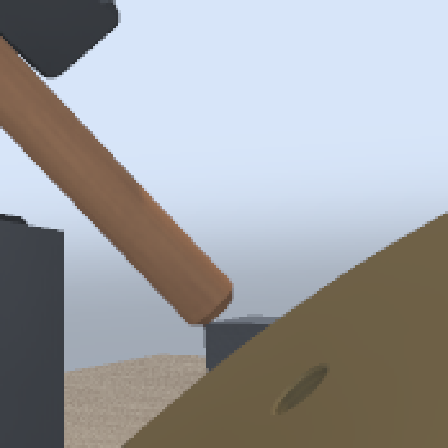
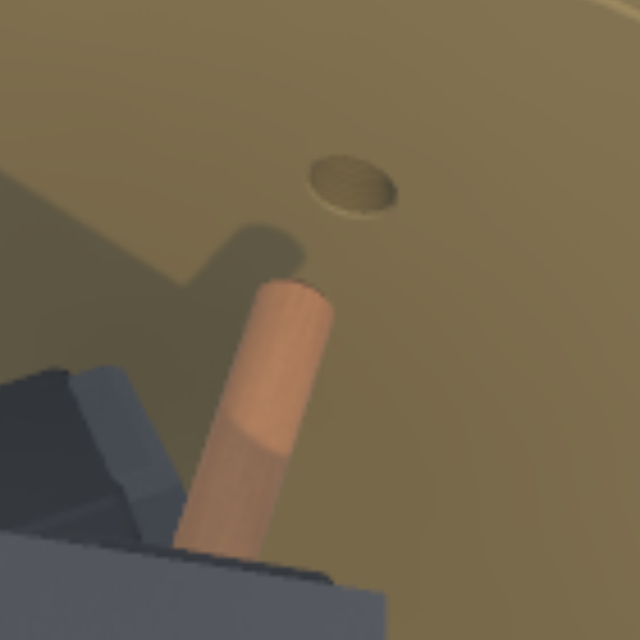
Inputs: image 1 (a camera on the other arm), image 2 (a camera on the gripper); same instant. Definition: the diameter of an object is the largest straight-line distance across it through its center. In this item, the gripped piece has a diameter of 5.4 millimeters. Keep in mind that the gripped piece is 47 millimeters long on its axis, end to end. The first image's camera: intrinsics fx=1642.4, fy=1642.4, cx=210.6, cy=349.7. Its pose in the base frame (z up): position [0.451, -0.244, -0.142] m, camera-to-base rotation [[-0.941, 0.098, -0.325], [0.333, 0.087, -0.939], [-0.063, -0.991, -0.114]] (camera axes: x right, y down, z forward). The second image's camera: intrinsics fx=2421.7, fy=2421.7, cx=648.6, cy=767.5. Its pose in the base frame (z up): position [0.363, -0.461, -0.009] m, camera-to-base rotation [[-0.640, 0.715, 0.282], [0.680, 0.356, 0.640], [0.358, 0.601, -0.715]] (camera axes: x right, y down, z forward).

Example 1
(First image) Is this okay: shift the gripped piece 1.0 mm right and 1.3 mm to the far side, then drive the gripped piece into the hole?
No. That move goes the wrong way. Swing the gripped piece's tail end 2° right, pivoting on its tip. Move the gripped piece 1.0 mm right and 1.3 mm to the near side. Then guide it straight in.
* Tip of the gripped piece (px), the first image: (217, 311)
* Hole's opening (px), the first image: (299, 389)
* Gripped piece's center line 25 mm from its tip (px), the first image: (23, 105)
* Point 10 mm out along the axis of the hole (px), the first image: (228, 307)
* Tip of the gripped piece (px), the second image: (298, 296)
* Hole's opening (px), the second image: (351, 188)
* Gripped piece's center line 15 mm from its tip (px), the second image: (239, 477)
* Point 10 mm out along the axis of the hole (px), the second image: (321, 302)
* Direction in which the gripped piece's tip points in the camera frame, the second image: [0.20, -0.88, 0.44]
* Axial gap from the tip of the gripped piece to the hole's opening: 10.1 mm
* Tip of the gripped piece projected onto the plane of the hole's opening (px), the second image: (329, 180)
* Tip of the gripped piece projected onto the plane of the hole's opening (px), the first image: (289, 393)
